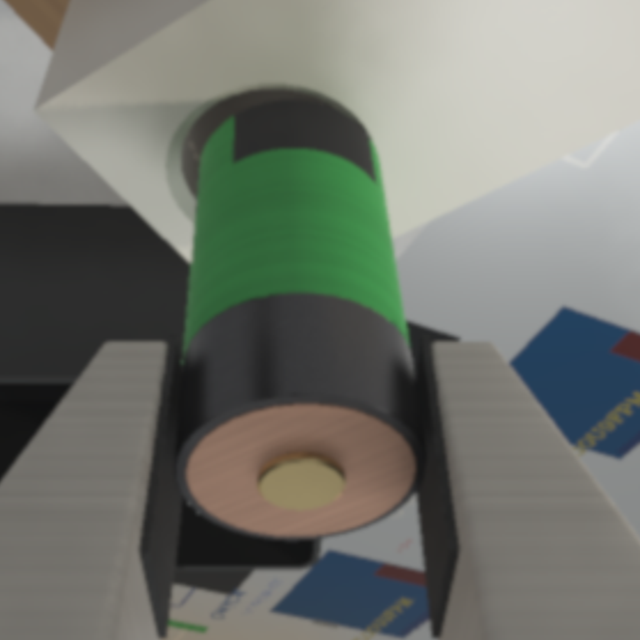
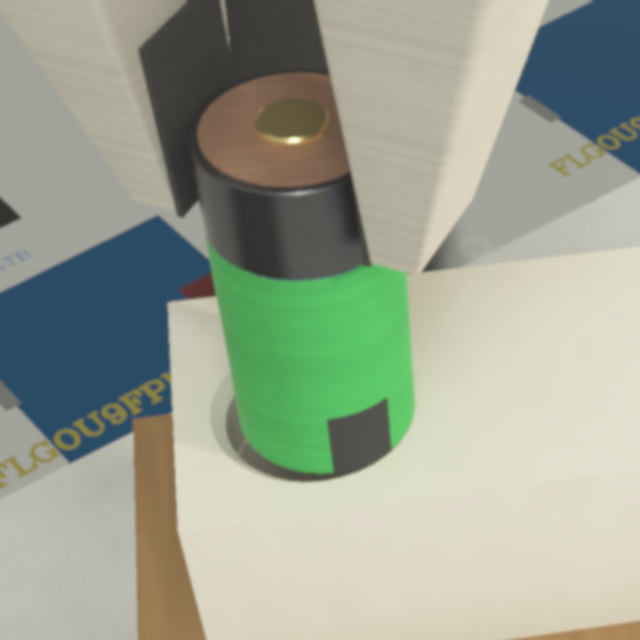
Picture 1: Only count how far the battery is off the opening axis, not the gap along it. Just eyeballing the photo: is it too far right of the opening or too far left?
It's too far right.
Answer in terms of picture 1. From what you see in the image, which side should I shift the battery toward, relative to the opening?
The left
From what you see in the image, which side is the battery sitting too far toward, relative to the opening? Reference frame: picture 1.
The right
